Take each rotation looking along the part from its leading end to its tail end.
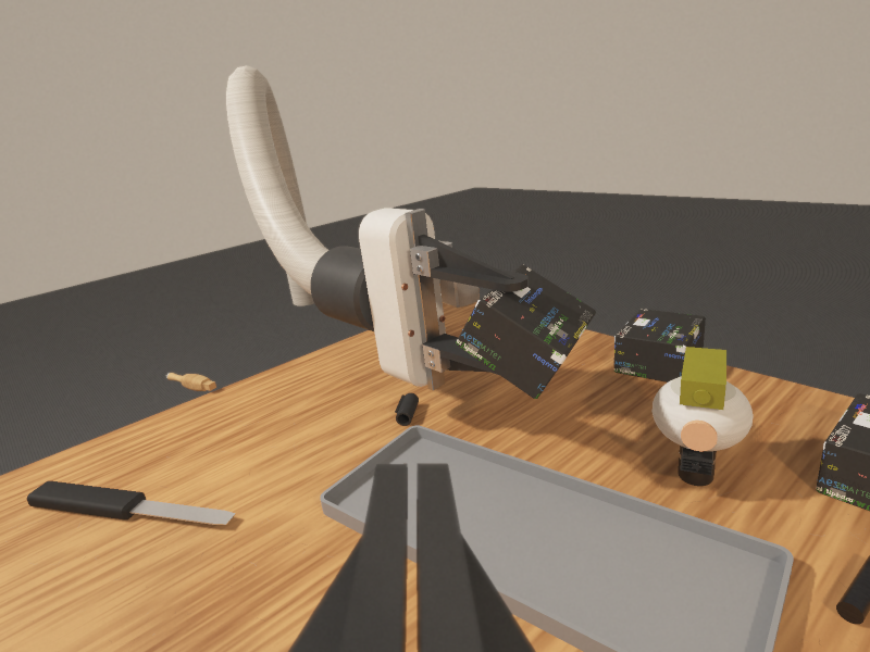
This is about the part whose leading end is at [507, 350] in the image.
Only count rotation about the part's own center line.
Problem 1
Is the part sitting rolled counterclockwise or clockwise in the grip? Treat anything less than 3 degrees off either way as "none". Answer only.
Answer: clockwise
